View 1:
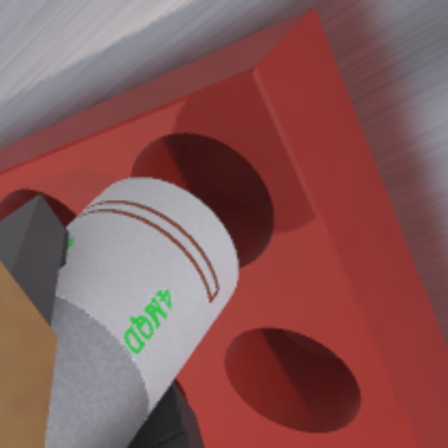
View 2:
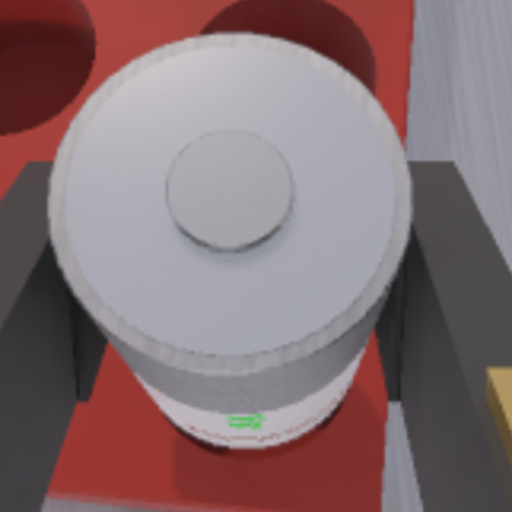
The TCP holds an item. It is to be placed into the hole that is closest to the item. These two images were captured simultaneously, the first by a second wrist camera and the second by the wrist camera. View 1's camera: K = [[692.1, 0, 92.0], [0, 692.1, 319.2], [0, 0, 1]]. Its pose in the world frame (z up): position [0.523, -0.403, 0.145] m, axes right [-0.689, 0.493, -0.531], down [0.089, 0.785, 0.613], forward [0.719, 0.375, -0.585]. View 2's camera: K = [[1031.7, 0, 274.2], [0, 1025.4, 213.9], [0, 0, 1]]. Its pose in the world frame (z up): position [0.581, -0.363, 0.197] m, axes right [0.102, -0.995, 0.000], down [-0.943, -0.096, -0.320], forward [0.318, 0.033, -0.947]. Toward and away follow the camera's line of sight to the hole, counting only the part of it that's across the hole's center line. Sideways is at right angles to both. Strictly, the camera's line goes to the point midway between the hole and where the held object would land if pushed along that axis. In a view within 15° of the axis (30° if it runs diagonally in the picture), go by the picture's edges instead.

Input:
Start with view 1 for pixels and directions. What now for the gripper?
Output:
It's lined up and straight, so push it straight in.

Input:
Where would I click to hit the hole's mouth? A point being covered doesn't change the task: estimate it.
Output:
[198, 206]

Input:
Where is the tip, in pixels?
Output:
[162, 250]

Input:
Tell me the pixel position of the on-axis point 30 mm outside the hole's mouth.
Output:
[128, 288]

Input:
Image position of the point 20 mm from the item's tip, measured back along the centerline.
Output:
[110, 310]

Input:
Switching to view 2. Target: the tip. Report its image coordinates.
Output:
[248, 334]

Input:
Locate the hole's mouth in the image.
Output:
[250, 353]

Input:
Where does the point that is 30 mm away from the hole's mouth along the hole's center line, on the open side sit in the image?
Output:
[245, 311]

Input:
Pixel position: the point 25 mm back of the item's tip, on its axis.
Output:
[242, 291]

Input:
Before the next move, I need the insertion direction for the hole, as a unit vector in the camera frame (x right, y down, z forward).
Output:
[0.00, 0.32, 0.95]

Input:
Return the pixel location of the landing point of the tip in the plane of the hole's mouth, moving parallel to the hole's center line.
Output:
[250, 356]

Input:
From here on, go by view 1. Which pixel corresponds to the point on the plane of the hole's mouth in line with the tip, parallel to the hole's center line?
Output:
[199, 205]
